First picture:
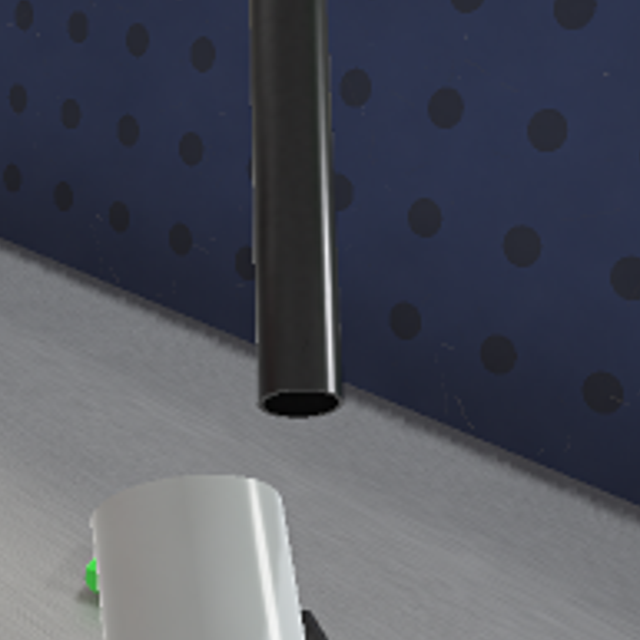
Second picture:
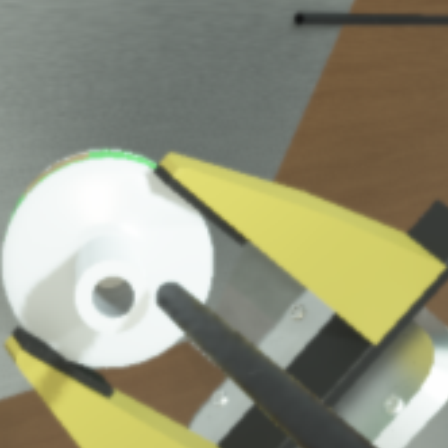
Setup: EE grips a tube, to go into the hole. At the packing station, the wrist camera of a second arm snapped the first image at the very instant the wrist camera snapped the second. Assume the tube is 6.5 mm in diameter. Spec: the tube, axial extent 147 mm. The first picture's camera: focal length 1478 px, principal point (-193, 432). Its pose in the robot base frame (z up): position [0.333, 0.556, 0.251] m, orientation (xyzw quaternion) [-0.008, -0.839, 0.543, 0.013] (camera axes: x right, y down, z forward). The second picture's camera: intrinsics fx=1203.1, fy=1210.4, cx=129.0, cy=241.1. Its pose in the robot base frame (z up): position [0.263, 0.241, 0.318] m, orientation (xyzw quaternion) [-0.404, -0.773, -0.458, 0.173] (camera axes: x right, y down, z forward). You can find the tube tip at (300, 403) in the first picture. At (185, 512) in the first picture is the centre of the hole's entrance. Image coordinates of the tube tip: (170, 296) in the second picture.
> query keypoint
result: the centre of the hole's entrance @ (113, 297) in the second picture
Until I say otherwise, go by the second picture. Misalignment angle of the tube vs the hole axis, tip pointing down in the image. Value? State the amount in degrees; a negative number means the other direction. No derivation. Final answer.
0

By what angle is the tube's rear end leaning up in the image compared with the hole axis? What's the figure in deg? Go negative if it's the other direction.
0

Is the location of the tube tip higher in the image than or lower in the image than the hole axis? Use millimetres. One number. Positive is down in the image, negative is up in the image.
-1.2

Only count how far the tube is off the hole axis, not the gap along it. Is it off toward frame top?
Yes

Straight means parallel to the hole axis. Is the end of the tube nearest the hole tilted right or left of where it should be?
left

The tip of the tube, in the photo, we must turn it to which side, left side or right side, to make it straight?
right
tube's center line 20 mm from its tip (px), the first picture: (293, 182)
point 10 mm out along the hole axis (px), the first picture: (170, 404)
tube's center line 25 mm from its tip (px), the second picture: (202, 325)
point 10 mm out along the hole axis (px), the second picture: (115, 308)
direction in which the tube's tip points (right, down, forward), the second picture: [-0.19, -0.16, 0.97]
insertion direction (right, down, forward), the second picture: [-0.05, -0.17, 0.98]
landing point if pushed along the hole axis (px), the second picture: (168, 290)
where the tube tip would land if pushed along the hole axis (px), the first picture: (312, 471)

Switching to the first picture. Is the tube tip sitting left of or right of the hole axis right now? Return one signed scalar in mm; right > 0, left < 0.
10.1

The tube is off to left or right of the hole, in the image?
Right
